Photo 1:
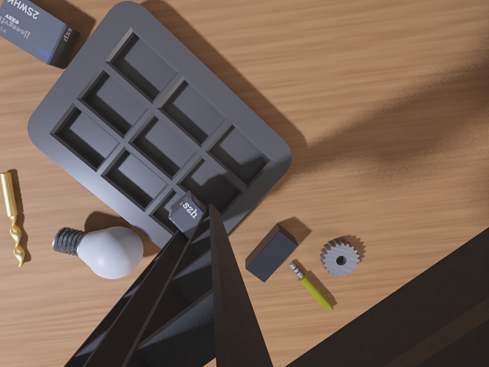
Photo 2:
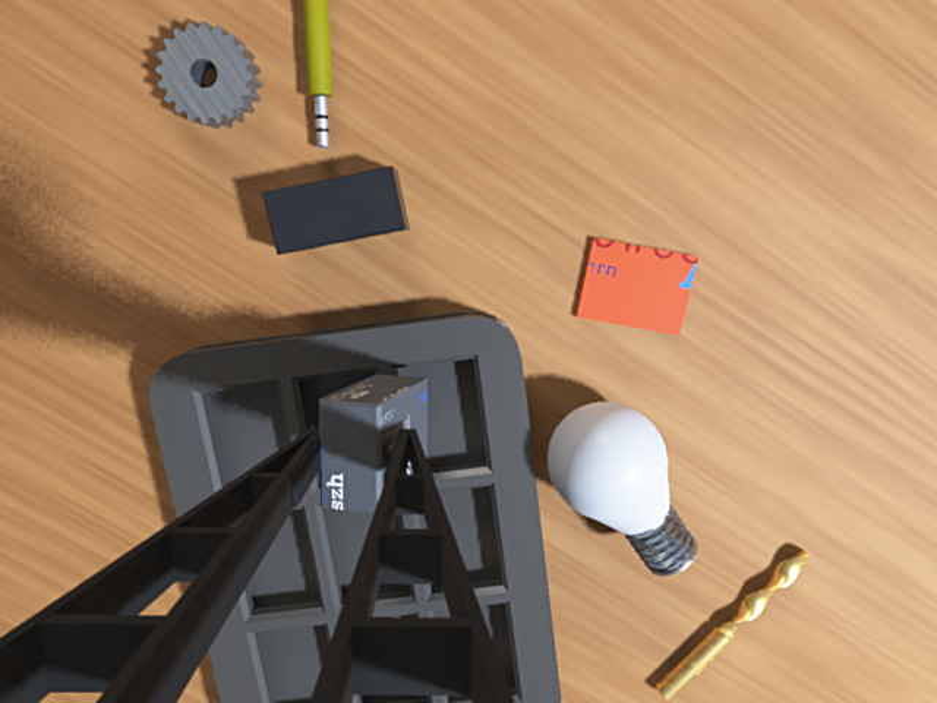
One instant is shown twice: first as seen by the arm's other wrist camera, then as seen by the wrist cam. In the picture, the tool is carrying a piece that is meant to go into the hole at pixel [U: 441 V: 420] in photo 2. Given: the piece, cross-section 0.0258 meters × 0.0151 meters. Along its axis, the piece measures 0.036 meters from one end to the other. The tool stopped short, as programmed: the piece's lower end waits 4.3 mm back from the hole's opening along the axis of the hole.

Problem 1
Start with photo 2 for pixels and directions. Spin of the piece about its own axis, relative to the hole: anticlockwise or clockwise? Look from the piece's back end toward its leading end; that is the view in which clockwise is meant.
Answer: Clockwise
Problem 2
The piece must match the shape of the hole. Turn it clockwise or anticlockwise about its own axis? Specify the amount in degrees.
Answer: Anticlockwise, 8 degrees
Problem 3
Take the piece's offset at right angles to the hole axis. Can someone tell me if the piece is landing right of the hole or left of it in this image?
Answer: It's landing left of it.
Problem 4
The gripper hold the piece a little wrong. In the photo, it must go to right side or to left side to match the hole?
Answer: Right side
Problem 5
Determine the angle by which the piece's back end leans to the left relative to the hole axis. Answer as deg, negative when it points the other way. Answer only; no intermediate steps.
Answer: +14
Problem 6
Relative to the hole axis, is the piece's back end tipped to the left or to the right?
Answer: Left
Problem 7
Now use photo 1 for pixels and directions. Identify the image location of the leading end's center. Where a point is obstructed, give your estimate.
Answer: (193, 212)
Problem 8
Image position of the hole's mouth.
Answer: (181, 219)
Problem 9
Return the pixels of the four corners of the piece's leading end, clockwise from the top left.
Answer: (172, 206), (189, 191), (214, 219), (198, 233)
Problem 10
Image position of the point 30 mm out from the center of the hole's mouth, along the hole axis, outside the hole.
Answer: (169, 237)
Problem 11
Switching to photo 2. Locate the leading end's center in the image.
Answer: (402, 420)
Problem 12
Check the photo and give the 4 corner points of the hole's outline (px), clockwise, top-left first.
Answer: (394, 369), (472, 359), (487, 468), (411, 478)
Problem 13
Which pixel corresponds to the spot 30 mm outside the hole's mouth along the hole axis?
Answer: (436, 457)
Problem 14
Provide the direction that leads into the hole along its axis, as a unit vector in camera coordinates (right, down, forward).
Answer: [0.00, -0.19, 0.98]
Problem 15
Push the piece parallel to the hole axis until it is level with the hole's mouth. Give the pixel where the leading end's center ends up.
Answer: (404, 415)
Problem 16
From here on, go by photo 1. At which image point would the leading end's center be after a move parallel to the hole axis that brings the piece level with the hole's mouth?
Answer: (195, 210)
